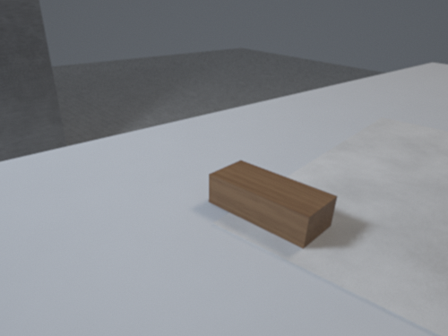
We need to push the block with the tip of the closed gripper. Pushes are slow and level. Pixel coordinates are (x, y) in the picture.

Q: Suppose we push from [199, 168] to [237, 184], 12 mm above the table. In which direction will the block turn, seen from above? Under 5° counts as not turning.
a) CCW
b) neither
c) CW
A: b
